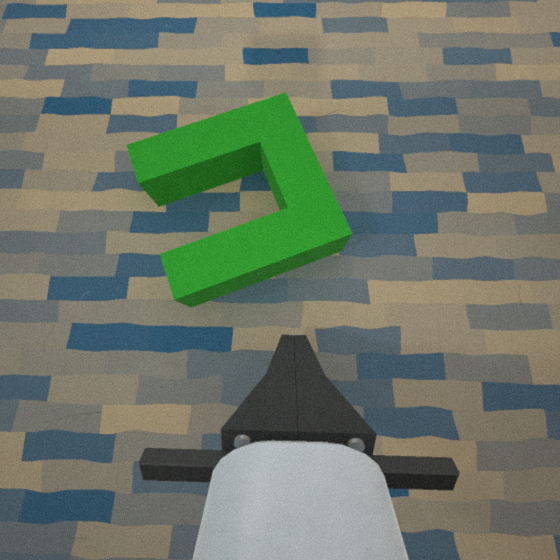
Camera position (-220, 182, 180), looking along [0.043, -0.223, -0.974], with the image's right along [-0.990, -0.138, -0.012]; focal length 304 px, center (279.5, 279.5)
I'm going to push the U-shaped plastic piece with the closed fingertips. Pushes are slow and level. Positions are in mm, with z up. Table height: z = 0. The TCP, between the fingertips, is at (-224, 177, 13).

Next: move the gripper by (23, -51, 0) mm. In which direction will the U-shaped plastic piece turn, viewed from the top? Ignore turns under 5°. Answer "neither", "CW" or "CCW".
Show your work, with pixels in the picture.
The push goes from (293, 342) to (265, 247).
In the picture, it goes mostly up.
The center of mass is at (248, 196).
The push's line passes through the center of mass.
Pushing up, through the center of mass, slides it with almost no turn.
Answer: neither

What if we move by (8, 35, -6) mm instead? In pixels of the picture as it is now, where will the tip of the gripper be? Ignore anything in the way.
(269, 407)

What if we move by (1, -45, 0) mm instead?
(301, 262)

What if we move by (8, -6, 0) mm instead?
(280, 329)

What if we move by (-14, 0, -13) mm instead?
(316, 347)
